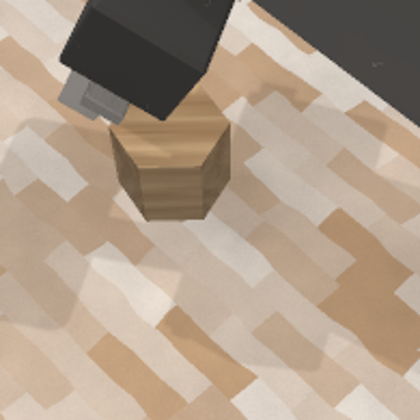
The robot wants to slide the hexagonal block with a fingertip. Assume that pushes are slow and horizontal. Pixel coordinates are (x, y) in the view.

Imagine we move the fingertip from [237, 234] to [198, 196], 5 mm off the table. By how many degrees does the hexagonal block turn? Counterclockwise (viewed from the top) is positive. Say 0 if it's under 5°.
0
